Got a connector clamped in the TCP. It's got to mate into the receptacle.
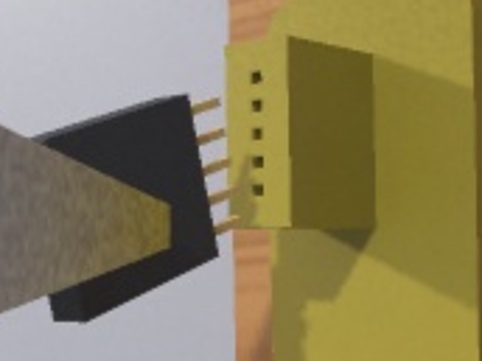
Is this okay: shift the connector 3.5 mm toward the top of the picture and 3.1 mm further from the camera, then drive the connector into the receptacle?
No. Swing the connector's back end 15.6 degrees toward the top of the picture, pivoting on its tip. Then make that move, and slide it straight in.
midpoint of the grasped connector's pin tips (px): (227, 161)
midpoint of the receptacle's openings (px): (257, 134)
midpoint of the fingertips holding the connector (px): (114, 228)
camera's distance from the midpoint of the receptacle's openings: 14.9 cm
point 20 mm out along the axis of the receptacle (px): (153, 123)
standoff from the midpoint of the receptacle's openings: 9.8 mm
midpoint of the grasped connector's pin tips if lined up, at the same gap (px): (209, 129)
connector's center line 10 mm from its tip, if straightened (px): (173, 157)
